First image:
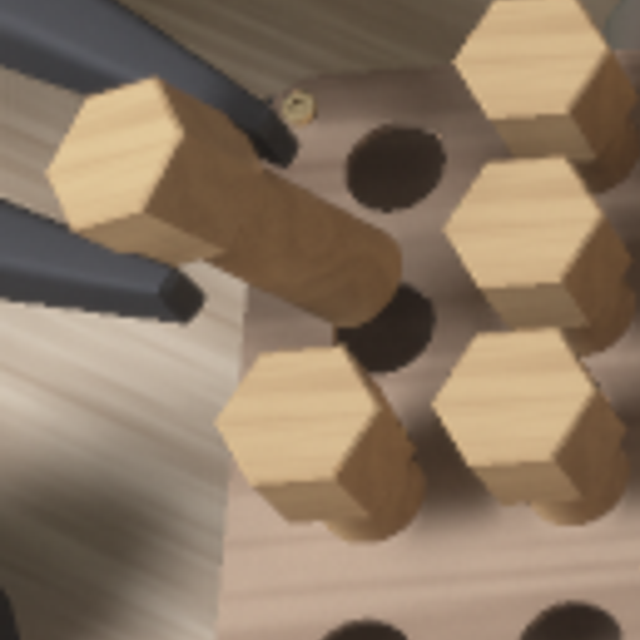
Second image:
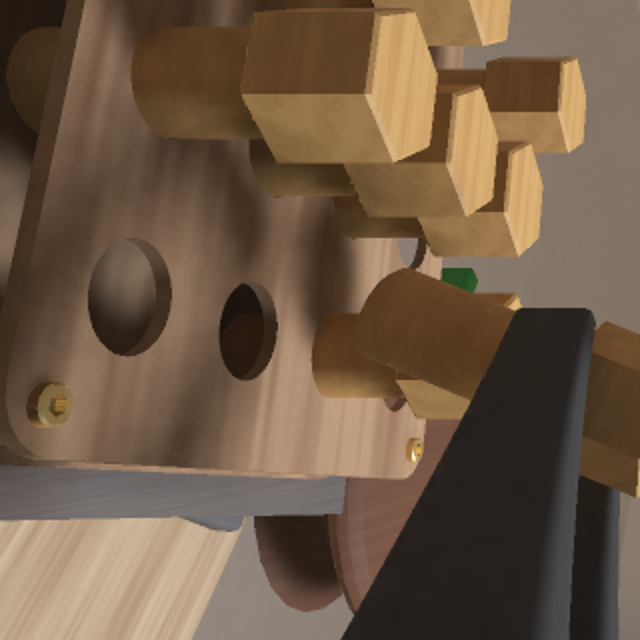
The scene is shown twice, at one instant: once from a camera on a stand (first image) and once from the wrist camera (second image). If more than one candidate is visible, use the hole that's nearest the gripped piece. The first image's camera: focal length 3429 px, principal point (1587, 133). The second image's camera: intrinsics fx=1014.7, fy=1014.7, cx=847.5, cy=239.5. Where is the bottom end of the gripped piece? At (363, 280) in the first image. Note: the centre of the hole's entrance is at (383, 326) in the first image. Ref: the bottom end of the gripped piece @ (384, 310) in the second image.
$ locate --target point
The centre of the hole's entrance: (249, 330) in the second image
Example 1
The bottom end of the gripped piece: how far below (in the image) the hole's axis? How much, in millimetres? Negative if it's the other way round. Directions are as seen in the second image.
-3
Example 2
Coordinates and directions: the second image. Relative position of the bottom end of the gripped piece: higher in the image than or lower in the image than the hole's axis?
Higher
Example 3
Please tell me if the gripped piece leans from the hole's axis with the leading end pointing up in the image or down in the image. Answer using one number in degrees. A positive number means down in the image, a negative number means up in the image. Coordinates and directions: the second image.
-21
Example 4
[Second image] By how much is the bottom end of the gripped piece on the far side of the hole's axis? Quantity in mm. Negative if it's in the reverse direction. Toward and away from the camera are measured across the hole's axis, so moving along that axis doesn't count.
2
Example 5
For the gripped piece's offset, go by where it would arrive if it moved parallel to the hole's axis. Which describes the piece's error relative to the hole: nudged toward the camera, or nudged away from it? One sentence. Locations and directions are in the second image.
It's nudged away from the camera.
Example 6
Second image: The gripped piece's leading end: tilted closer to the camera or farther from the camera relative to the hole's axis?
Farther
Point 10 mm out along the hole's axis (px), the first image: (359, 297)
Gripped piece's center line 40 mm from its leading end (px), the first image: (140, 166)
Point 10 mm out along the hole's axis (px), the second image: (320, 330)
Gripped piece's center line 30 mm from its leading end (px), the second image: (574, 388)
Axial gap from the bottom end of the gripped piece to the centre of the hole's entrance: 18 mm
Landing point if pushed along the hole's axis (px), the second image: (258, 310)
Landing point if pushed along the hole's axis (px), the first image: (406, 333)
